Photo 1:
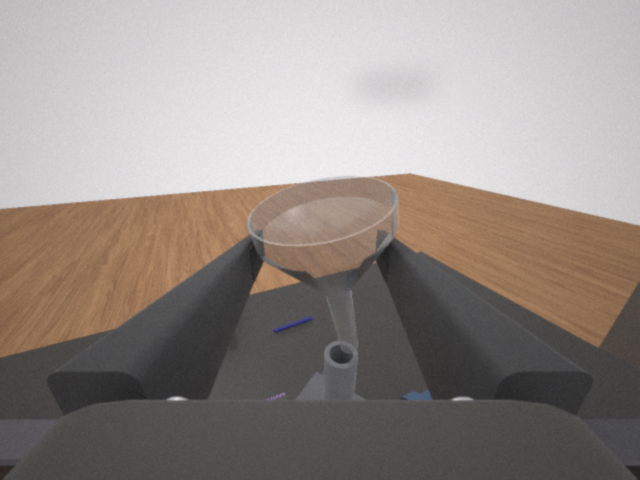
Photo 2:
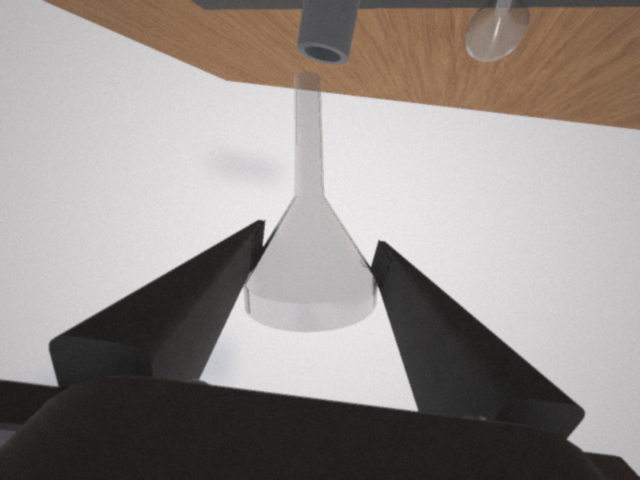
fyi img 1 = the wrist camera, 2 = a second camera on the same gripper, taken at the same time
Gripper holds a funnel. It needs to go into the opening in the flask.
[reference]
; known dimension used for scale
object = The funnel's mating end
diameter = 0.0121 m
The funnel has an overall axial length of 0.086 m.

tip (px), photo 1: (349, 345)
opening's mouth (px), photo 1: (341, 353)
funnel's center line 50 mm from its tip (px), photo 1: (335, 276)
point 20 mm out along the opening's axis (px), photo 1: (342, 326)
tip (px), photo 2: (307, 77)
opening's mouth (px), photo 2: (322, 54)
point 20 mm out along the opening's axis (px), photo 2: (312, 113)
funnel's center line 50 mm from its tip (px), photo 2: (309, 213)
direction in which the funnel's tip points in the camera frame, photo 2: [-0.01, -0.98, -0.19]
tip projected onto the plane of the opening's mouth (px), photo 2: (311, 49)
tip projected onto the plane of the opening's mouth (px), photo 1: (348, 357)
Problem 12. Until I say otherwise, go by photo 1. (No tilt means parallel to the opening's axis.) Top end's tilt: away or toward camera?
toward
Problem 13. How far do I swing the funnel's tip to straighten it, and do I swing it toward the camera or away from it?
10°, toward the camera
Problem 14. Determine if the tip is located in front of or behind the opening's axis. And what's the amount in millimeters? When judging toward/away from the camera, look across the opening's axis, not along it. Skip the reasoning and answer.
in front, 1.6 mm
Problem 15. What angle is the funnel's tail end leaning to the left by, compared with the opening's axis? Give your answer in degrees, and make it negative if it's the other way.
+10
